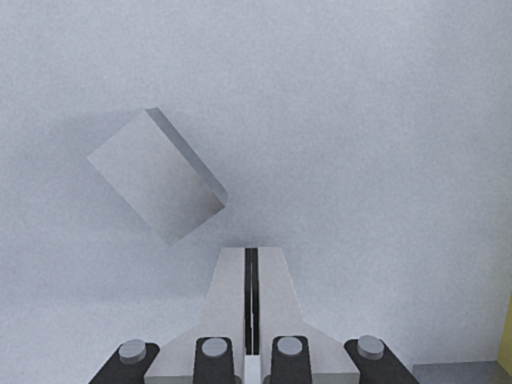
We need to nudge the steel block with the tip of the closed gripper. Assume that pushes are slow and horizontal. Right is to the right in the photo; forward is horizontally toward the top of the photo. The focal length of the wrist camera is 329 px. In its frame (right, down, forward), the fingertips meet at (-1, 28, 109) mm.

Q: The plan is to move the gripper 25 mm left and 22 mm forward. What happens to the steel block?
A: It slides, and turns clockwise by about 35° (seen from above).

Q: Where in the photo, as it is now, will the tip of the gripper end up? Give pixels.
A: (170, 213)

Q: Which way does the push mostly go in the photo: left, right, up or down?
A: left

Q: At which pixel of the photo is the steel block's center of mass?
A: (163, 177)
